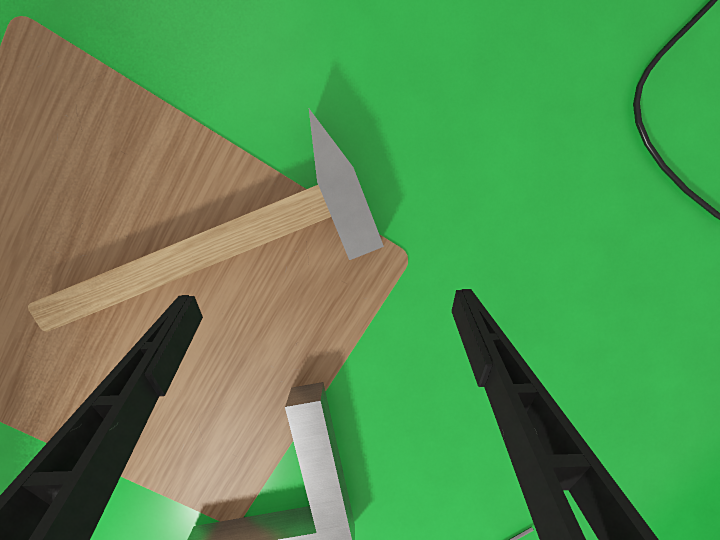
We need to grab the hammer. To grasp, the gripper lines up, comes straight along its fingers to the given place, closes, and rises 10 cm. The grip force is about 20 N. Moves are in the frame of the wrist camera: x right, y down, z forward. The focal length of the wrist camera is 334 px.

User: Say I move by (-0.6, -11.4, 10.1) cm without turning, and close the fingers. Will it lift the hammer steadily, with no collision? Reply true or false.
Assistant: false
